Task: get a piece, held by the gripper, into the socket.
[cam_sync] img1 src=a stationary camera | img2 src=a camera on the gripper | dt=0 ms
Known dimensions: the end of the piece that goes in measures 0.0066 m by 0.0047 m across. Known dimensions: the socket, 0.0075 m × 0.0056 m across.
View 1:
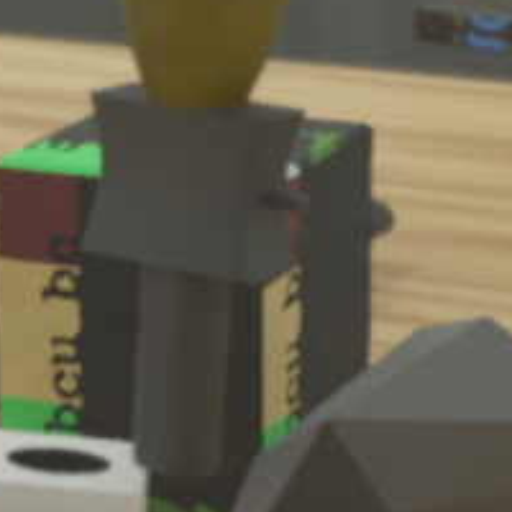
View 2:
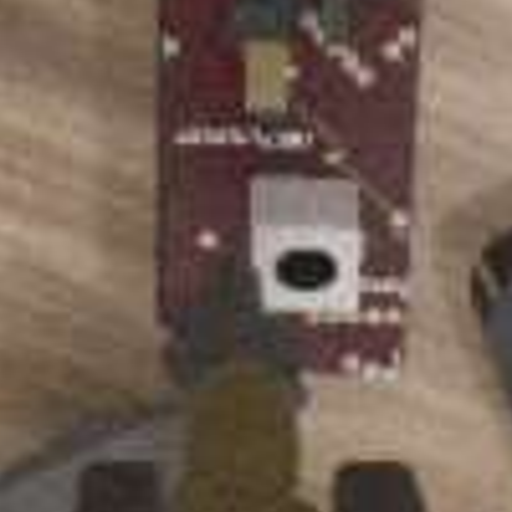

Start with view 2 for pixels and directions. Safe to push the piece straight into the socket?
No. Tilt the piece's back end 3° toward the viewer, pivoting on its tip. Turn it 30° anticlockwise, as seen from its back end. Move the piece 8.1 mm to the right. Then guide it straight in.
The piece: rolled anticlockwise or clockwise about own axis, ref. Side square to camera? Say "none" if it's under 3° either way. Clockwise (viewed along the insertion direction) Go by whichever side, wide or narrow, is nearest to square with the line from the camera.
clockwise
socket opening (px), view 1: (58, 460)
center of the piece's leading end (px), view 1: (175, 465)
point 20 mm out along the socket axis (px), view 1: (78, 181)
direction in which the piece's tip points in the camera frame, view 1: [-0.04, 0.95, 0.30]
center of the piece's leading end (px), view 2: (234, 272)
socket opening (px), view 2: (306, 269)
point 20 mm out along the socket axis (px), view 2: (310, 347)
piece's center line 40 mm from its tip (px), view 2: (241, 461)
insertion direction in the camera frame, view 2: [0.04, -0.50, 0.87]
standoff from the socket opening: 0.3 mm
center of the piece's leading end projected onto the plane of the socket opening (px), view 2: (234, 271)
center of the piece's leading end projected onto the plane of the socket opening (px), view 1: (174, 470)
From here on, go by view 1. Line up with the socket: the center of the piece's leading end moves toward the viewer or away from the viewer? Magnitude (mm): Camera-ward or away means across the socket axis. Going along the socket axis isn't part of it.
away, 0.1 mm
